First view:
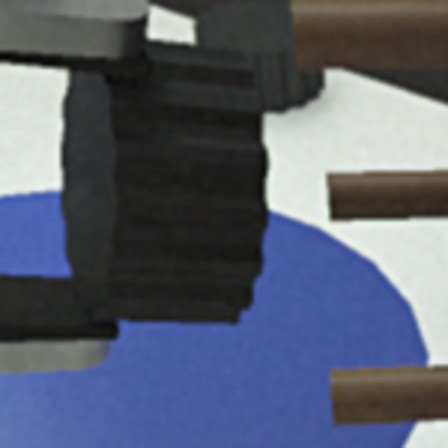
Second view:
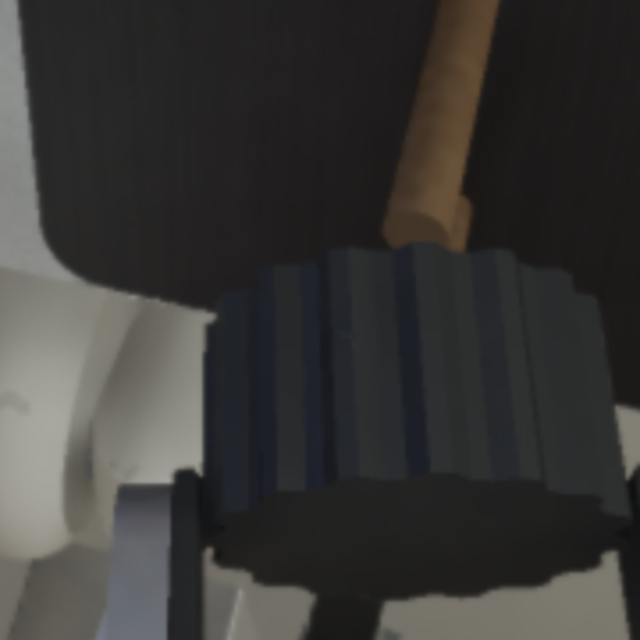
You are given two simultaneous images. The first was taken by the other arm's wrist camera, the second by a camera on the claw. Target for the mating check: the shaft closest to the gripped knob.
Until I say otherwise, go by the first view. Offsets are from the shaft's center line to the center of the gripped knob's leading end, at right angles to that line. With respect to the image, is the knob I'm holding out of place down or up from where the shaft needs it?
up
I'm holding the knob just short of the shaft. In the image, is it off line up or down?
up
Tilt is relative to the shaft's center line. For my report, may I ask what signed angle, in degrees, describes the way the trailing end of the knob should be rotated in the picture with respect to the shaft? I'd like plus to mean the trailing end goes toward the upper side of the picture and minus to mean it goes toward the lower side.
-5°
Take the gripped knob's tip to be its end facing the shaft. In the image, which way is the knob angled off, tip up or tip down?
Tip down
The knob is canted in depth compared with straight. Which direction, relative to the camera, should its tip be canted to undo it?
Toward the camera
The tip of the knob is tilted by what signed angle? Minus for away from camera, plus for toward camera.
-21°
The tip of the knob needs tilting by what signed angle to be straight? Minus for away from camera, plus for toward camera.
+21°
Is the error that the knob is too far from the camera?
Yes
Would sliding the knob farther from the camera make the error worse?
Yes
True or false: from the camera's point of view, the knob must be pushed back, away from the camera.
False
